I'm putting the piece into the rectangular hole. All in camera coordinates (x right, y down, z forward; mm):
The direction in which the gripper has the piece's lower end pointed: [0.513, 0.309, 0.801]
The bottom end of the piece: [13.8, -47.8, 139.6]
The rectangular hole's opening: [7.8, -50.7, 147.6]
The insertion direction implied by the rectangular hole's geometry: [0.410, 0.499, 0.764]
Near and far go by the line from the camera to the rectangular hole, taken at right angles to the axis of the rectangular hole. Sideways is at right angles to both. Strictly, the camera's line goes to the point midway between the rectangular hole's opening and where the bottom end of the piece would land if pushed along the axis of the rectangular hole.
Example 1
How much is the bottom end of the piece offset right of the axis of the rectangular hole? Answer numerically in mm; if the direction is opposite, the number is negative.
5.8
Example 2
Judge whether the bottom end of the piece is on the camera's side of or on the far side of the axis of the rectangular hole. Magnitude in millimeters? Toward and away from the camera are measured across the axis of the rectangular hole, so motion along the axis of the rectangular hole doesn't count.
8.4 mm to the camera's side
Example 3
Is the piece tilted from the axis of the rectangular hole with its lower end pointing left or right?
Right
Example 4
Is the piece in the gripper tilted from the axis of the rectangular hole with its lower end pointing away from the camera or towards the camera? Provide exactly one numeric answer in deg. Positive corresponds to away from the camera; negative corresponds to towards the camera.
9
